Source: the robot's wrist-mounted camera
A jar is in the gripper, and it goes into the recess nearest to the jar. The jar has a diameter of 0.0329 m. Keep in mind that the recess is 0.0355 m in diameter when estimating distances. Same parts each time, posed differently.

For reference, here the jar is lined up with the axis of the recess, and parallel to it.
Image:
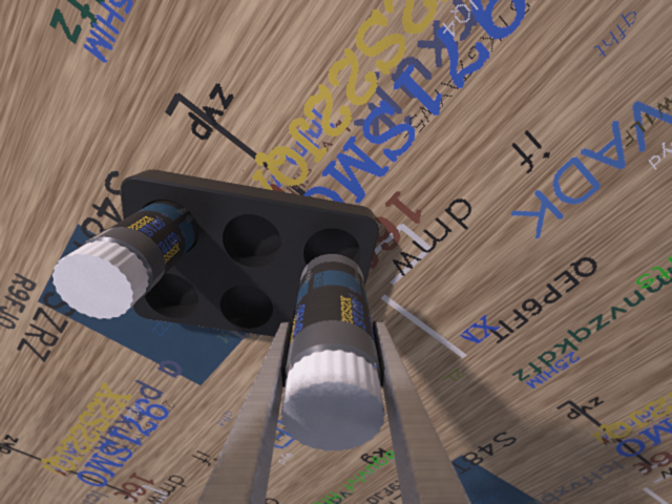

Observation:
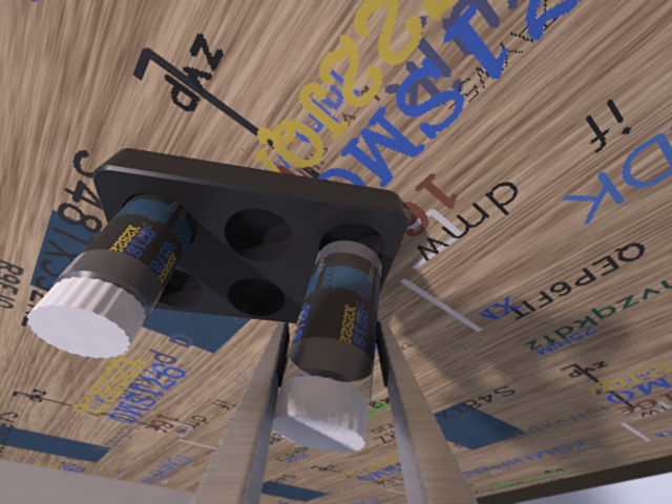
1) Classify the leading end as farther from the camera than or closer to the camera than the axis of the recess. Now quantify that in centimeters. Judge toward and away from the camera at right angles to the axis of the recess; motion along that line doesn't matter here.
Closer, 0.11 cm
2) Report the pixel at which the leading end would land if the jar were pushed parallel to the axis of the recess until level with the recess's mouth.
[348, 248]

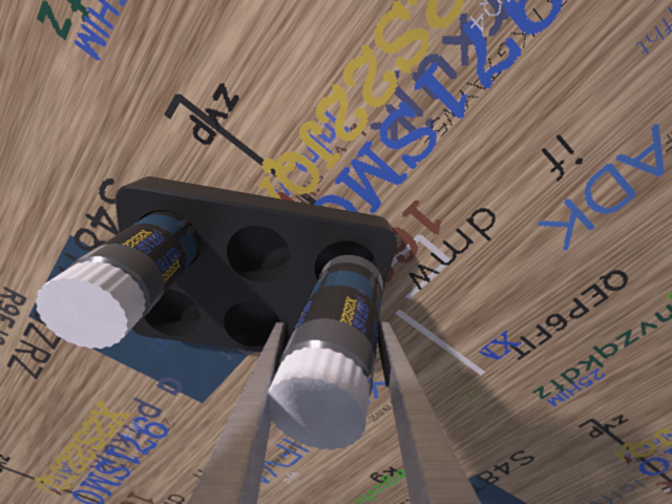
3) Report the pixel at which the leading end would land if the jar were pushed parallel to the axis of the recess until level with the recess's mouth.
[350, 268]

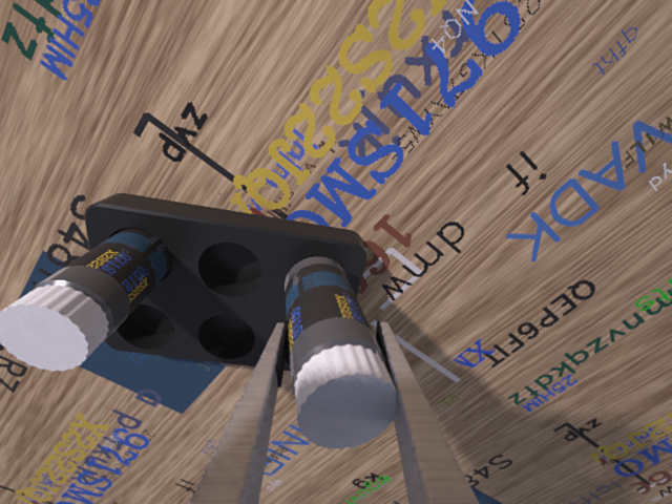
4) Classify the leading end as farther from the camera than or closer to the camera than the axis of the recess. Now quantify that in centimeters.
Closer, 0.78 cm
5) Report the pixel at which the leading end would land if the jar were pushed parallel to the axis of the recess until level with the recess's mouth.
[316, 271]

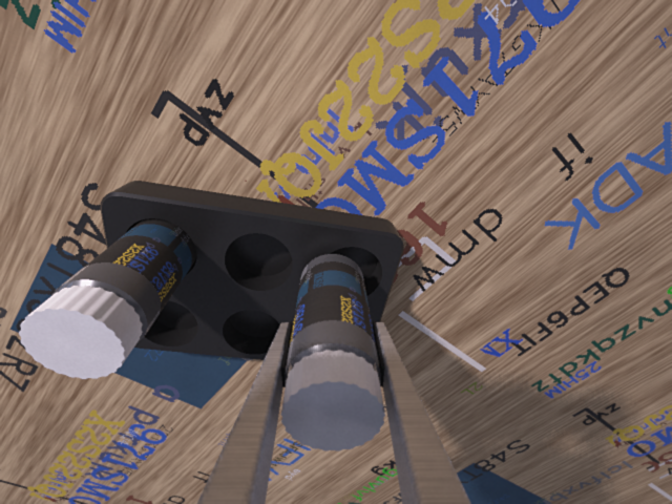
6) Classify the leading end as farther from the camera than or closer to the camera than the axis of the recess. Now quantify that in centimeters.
Closer, 0.17 cm
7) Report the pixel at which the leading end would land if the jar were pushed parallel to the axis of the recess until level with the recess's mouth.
[331, 275]

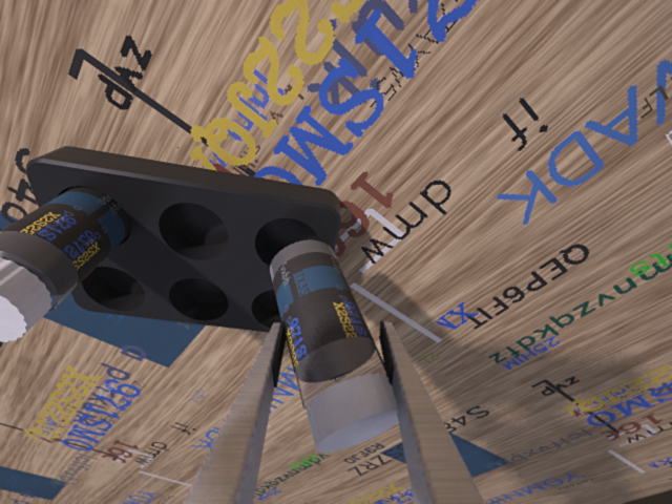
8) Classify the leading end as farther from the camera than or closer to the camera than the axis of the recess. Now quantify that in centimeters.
Closer, 0.22 cm
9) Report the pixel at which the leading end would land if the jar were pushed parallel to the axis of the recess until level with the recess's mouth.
[304, 245]

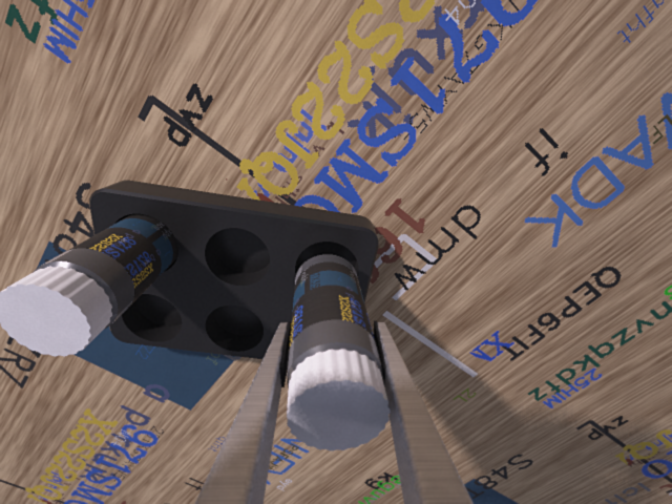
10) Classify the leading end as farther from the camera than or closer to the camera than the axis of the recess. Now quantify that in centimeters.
Farther, 0.10 cm
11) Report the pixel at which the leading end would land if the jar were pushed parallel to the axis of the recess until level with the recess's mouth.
[326, 272]

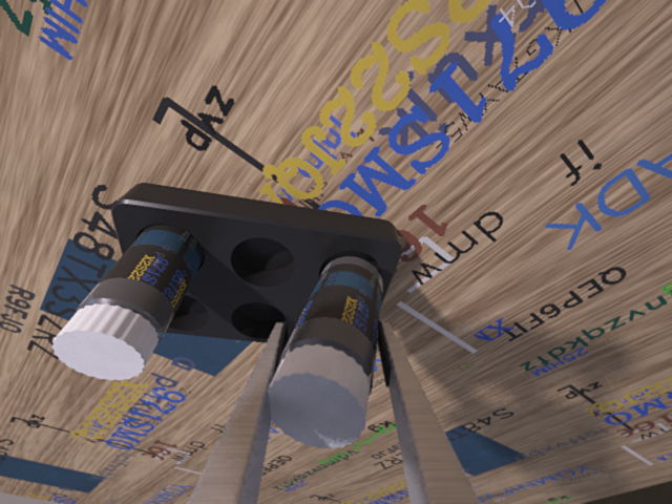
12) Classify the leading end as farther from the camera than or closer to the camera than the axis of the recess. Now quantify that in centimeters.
Closer, 0.55 cm
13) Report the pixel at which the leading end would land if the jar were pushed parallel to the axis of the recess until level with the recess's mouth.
[350, 267]
